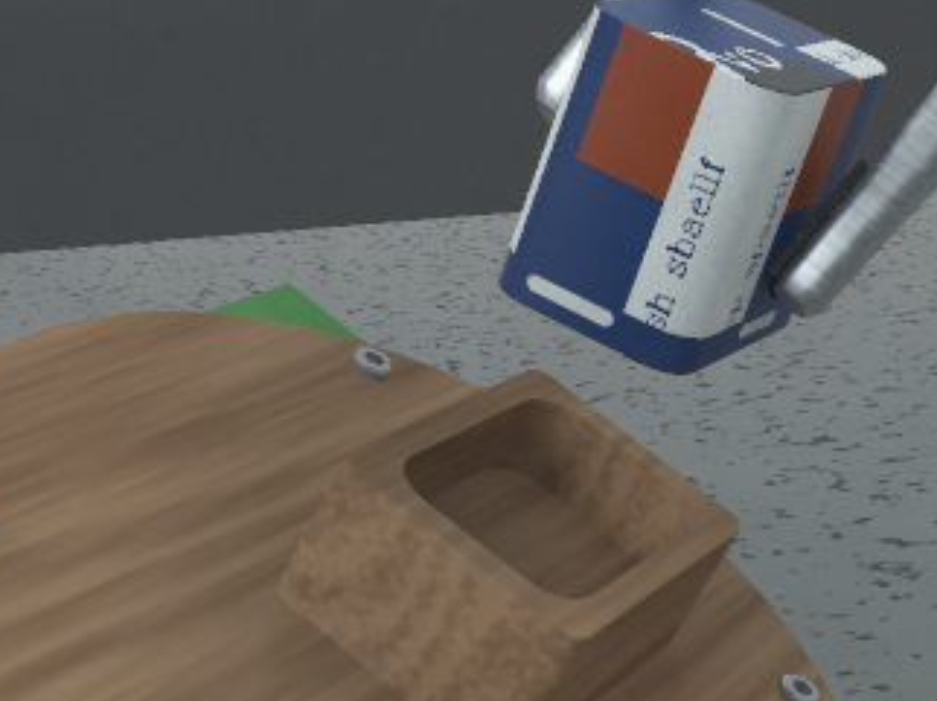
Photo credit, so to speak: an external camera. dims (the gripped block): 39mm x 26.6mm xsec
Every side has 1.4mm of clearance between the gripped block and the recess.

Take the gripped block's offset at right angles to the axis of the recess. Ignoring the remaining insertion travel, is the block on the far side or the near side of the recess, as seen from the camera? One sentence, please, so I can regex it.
It is on the near side.

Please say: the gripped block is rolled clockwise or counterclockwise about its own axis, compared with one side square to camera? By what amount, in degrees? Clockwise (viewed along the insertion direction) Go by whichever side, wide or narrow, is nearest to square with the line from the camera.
Clockwise, 19°

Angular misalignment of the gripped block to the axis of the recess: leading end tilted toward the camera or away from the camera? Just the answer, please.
Toward

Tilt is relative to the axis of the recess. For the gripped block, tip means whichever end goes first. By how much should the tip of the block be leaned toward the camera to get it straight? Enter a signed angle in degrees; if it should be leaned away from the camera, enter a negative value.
-5°

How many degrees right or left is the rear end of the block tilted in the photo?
9° left.
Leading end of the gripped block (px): (648, 304)
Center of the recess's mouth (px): (555, 493)
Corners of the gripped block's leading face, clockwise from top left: (481, 284), (623, 235), (799, 321), (676, 383)
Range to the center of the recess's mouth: 32.5 cm
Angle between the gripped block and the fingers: 33°
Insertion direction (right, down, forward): [-0.50, 0.81, 0.32]
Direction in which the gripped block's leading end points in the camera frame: [-0.36, 0.90, 0.25]
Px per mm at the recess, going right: 7.7
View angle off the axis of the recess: 61°
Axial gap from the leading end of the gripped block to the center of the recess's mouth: 3.30 cm
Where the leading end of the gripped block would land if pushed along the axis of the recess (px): (527, 510)
